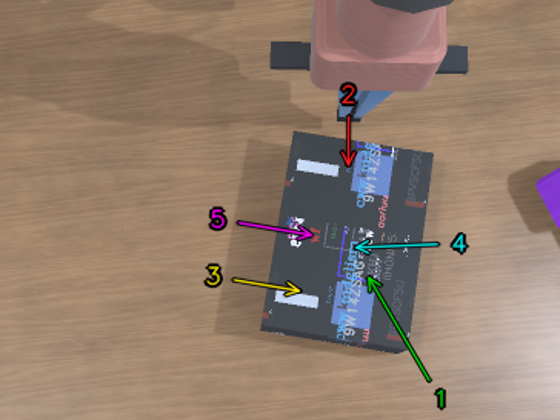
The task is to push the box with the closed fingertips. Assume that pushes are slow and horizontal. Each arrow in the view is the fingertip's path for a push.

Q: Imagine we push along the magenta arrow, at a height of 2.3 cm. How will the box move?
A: It slides along with almost no turn.
